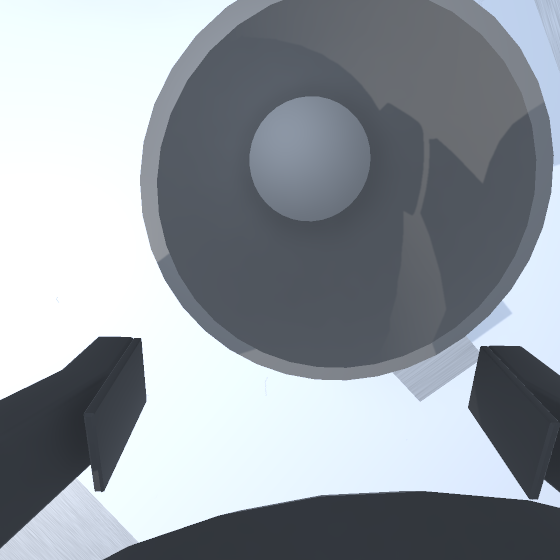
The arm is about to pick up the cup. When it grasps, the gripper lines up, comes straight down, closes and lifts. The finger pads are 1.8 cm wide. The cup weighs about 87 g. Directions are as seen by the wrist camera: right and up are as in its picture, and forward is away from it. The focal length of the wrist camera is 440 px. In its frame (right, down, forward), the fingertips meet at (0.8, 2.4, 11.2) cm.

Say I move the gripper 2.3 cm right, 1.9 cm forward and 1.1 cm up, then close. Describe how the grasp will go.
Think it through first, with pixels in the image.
Open fingertips: (243, 320) and (523, 327)
Their height above the table: 8.5 cm
Way in: a finger hits the cup at (229, 332).
Answer: A finger hits the cup on the way in.

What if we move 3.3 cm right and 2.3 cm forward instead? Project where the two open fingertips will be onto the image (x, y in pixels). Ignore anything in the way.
(274, 354) and (547, 360)

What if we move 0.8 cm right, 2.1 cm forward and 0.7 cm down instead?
(193, 376) and (469, 382)

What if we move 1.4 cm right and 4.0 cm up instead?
(199, 213) and (527, 222)

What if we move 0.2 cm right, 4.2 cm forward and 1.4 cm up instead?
(186, 305) and (425, 311)

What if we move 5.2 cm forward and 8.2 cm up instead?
(187, 121) and (412, 128)

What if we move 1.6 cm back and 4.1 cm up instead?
(121, 196) and (505, 207)
